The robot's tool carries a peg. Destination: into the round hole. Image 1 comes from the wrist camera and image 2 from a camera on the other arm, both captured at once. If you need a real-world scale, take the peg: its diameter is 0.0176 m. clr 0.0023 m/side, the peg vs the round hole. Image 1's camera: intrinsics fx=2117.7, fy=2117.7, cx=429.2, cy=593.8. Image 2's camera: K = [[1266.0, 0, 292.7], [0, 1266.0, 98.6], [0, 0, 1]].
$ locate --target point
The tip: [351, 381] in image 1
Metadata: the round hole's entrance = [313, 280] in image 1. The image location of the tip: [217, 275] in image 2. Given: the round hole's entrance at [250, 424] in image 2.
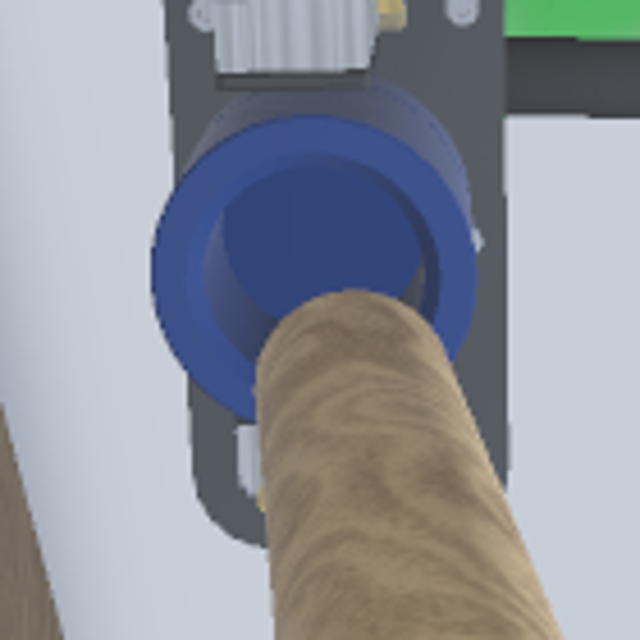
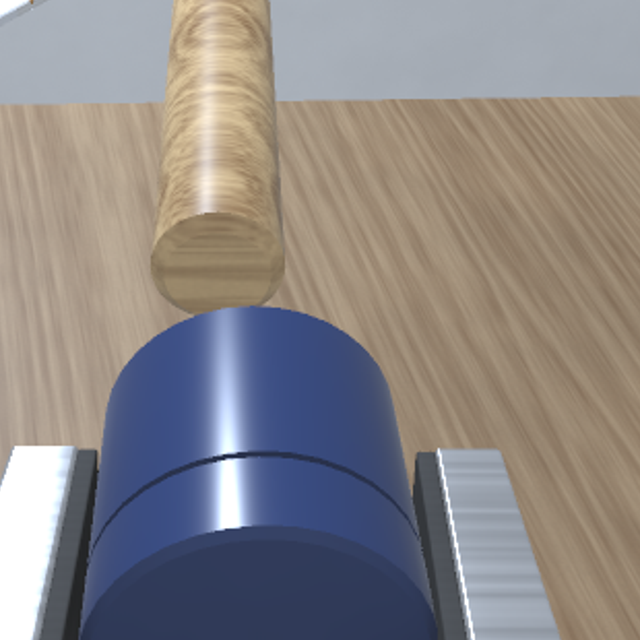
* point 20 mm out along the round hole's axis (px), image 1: [302, 332]
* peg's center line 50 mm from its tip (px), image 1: [399, 578]
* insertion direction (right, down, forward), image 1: [0.00, -0.38, 0.93]
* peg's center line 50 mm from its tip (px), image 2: [220, 80]
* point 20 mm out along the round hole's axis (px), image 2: [246, 320]
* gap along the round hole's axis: 23.6 mm
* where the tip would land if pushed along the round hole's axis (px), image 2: [218, 393]
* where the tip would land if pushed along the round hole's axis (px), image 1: [359, 315]
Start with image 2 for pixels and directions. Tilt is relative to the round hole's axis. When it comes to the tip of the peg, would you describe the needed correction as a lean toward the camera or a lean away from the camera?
Toward
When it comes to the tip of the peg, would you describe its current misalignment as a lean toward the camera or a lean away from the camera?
Away
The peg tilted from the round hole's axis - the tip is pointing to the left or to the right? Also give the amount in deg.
left, 0.8 degrees
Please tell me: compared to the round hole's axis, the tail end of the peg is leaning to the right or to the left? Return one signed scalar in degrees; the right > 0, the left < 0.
0.8
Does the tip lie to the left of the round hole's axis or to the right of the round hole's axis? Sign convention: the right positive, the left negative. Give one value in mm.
-3.5
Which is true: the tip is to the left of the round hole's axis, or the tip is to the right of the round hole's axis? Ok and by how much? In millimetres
left, 3.5 mm
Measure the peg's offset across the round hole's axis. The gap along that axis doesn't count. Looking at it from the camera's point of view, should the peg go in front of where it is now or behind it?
behind
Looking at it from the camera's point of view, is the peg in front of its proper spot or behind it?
front
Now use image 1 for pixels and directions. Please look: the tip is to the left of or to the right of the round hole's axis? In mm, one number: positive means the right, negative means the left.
4.6
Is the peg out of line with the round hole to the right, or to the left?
right
